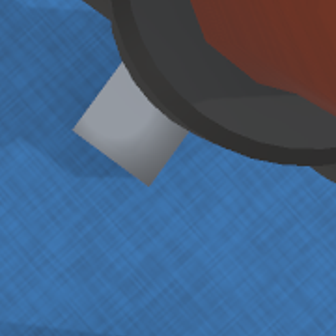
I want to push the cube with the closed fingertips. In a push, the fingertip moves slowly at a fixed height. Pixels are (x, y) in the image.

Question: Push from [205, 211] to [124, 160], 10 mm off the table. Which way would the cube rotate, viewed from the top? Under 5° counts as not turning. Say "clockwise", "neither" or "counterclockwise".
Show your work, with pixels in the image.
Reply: In the image, it goes mostly left.
The center of mass is at [137, 118].
The push's line passes below the center of mass.
Pushing left, below the center of mass, turns it clockwise.
Answer: clockwise
